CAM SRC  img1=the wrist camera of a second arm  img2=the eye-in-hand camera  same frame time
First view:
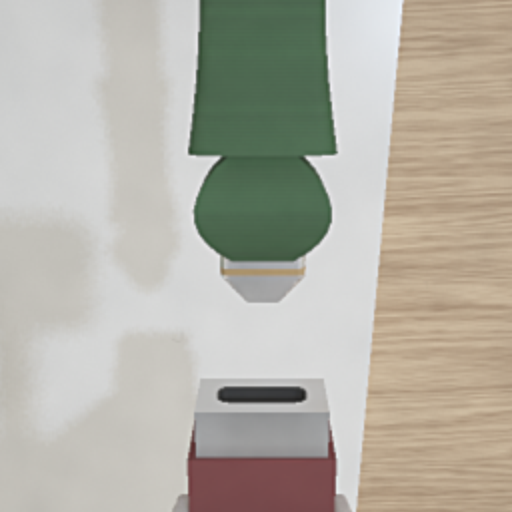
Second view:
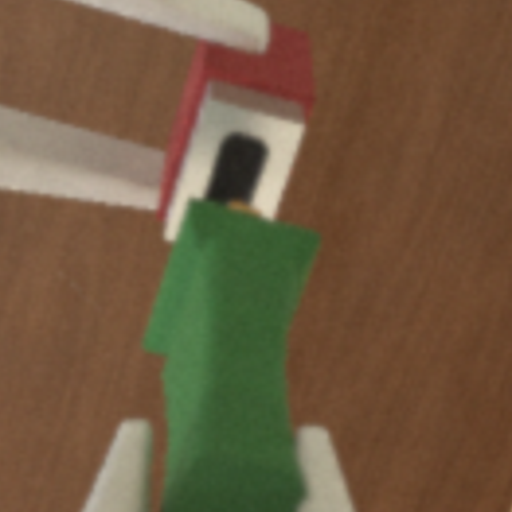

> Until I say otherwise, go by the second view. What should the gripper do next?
It's lined up and straight, so slide it straight in.
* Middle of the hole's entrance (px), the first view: [262, 394]
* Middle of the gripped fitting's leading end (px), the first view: [263, 300]
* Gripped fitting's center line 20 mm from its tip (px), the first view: [262, 179]
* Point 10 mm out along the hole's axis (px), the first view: [262, 342]
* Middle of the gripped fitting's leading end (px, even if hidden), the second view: [232, 236]
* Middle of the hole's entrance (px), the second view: [233, 183]
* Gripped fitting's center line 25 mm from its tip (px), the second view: [229, 325]
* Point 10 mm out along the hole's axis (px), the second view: [232, 211]
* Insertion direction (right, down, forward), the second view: [0.02, -0.42, 0.91]
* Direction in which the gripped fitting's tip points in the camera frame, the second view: [0.02, -0.42, 0.91]
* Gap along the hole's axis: 17 mm
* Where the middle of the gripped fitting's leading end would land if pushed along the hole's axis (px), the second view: [234, 185]
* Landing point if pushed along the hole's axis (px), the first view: [262, 393]
